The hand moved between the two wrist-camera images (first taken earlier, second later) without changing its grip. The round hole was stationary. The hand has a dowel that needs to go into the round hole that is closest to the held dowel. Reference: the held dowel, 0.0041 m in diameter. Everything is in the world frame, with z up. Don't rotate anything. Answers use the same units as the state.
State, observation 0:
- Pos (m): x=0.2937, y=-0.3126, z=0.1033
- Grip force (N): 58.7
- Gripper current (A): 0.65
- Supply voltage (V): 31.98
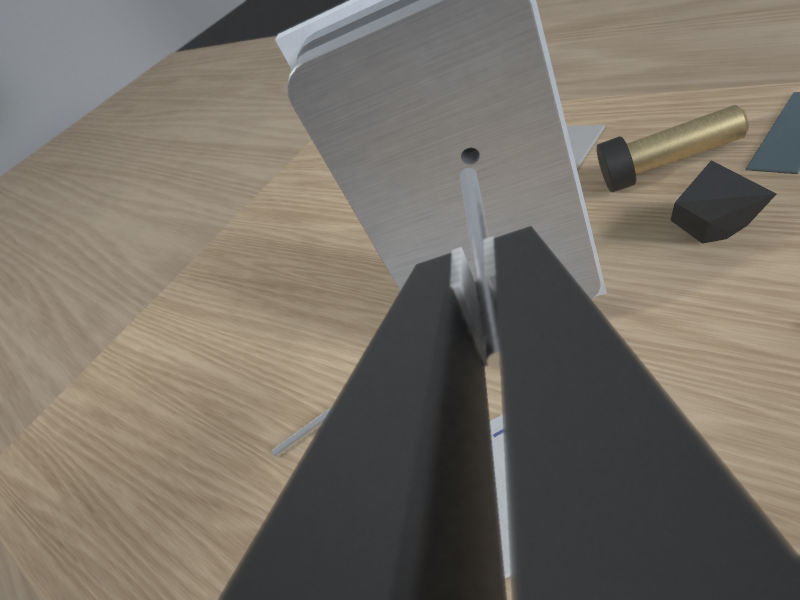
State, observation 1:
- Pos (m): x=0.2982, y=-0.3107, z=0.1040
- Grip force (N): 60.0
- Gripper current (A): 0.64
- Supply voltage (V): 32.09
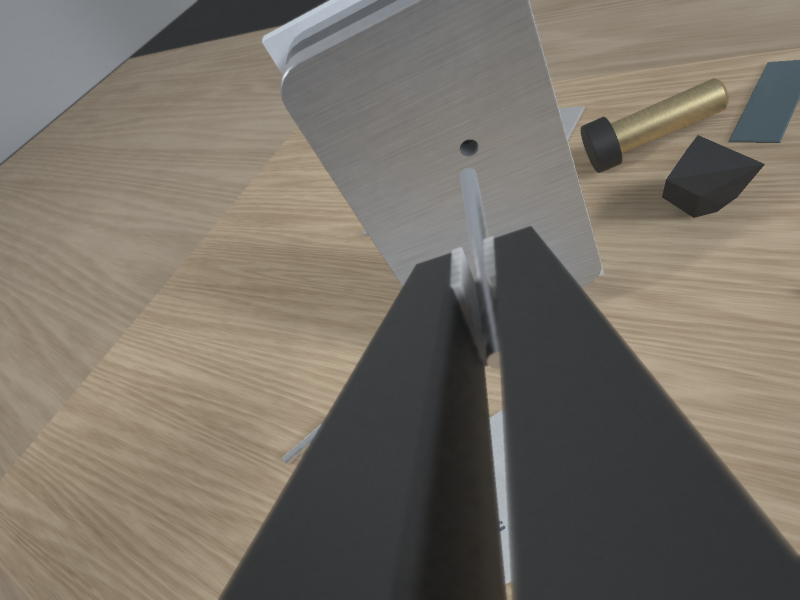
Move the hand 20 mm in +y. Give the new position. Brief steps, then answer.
Now at x=0.2982, y=-0.3107, z=0.1040
Move by x=0.0000, y=0.0200, z=0.0000
x: 0.2982 + 0.0000 = 0.2982
y: -0.3107 + 0.0200 = -0.2907
z: 0.1040 + 0.0000 = 0.1040
=> x=0.2982, y=-0.2907, z=0.1040
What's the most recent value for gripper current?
0.64 A
